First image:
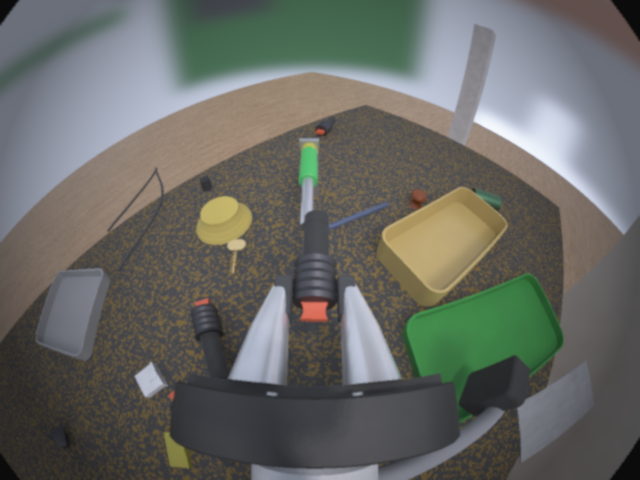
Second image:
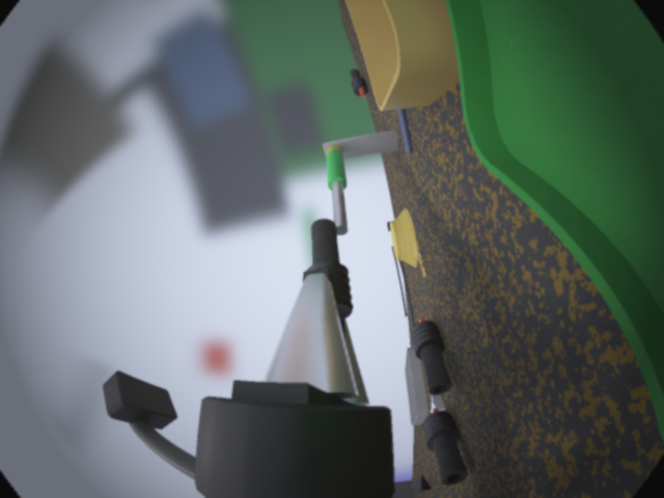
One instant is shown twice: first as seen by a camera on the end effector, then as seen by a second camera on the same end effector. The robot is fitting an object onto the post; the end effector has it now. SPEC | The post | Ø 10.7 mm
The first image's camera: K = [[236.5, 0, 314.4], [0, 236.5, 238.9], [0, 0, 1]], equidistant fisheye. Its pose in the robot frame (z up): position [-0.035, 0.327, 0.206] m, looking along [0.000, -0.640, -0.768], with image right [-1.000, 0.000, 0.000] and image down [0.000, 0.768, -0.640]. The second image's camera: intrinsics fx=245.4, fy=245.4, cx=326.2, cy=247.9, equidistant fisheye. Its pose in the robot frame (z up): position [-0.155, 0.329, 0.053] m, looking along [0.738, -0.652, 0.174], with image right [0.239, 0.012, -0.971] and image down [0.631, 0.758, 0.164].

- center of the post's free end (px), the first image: [306, 226]
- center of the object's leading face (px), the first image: [316, 218]
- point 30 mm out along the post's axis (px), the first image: [305, 258]
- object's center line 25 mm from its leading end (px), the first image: [316, 245]
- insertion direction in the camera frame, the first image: [0.00, -0.77, 0.64]
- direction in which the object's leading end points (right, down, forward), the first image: [0.02, -0.80, 0.61]
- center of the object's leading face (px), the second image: [323, 227]
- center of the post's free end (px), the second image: [340, 230]
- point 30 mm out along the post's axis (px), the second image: [343, 263]
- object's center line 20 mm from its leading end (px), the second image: [325, 248]
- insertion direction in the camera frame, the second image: [-0.01, -0.76, 0.65]
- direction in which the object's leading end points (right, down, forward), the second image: [-0.06, -0.76, 0.64]
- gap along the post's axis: 1.5 mm
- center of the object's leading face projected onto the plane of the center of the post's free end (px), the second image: [323, 225]
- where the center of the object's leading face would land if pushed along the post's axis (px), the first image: [316, 216]
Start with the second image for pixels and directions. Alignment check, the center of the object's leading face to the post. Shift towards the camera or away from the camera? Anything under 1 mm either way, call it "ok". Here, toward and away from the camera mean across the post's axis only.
away
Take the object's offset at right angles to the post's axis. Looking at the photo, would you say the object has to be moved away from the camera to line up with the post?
Yes
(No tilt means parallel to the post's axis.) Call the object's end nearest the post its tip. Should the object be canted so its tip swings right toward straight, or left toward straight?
Right
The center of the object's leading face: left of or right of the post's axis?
left
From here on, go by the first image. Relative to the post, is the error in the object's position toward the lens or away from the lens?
Toward the lens
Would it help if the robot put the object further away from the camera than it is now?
Yes
